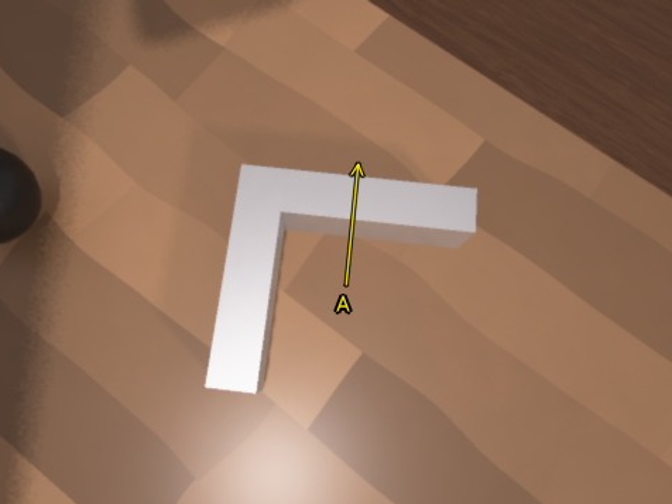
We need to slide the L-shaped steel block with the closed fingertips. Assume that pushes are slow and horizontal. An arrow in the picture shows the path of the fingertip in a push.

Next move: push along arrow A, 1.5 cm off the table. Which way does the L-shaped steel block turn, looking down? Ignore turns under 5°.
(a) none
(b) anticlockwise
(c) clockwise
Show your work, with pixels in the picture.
The push goes from (346, 285) to (358, 164).
In the picture, it goes mostly up.
The center of mass is at (310, 245).
The push's line passes right of the center of mass.
Pushing up, right of the center of mass, turns it counterclockwise.
Answer: b
